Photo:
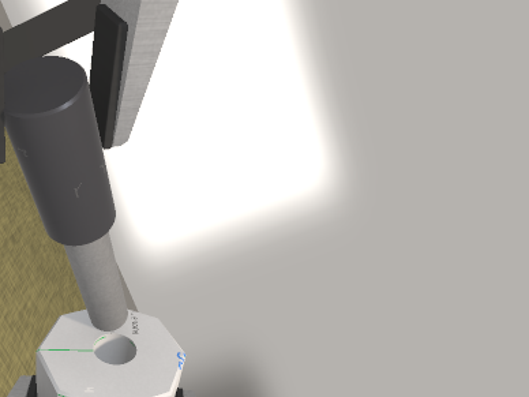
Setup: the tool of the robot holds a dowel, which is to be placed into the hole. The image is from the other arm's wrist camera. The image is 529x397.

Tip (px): (109, 314)
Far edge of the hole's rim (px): (116, 333)
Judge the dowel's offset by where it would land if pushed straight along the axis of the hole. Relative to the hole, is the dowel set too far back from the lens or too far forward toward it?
Too far back from the lens, 12.0 mm.
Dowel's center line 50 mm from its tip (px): (74, 200)
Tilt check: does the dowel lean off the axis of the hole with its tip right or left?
Right
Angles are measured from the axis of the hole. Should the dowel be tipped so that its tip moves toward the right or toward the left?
Its tip should move toward the left.
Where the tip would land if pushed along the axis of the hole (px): (108, 320)
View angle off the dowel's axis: 33°
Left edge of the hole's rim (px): (93, 346)
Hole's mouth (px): (114, 348)
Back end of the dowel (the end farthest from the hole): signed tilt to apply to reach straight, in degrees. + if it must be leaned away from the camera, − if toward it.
17°
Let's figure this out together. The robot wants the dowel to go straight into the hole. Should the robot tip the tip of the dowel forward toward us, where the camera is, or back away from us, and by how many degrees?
Forward toward us, 17 degrees.
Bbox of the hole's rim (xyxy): [93, 333, 136, 364]
